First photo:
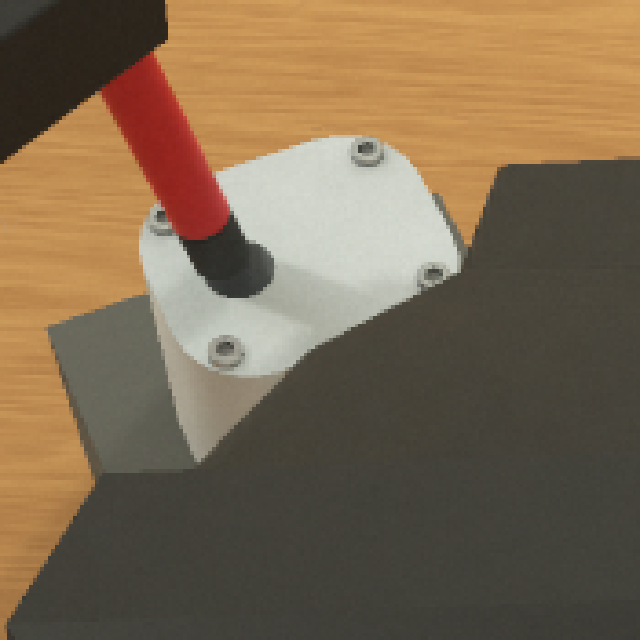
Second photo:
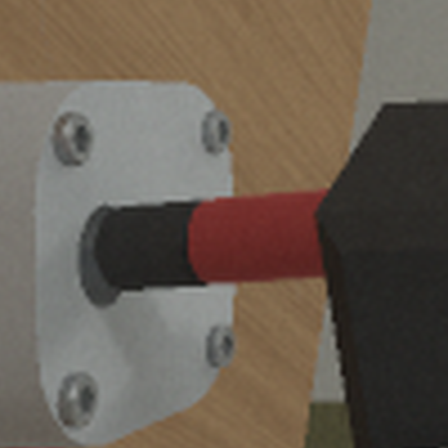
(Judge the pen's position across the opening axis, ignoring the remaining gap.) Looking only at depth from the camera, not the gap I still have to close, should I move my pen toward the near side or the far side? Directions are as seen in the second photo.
Toward the far side.
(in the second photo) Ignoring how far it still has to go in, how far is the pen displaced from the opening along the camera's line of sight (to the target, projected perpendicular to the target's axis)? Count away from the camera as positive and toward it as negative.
-1.8 mm
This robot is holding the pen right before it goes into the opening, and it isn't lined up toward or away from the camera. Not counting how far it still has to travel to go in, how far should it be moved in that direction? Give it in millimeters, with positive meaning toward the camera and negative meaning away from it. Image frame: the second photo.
-1.8 mm
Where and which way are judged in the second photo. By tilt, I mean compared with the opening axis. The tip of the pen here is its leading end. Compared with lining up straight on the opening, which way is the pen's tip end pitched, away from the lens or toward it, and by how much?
Away from the lens, 11°
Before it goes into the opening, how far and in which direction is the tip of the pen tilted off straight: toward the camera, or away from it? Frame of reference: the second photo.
11° away from the camera
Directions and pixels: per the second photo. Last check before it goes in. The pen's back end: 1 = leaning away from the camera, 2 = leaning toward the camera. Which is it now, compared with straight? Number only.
2
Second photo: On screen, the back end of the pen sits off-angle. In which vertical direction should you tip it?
Down
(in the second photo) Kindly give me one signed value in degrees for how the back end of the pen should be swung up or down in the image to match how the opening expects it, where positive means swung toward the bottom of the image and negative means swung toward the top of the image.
+3°
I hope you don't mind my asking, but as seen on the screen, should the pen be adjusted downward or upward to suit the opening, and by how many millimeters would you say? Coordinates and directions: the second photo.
Downward, 0.7 mm
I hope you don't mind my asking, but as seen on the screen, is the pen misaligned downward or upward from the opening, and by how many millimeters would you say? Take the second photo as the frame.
Upward, 0.7 mm
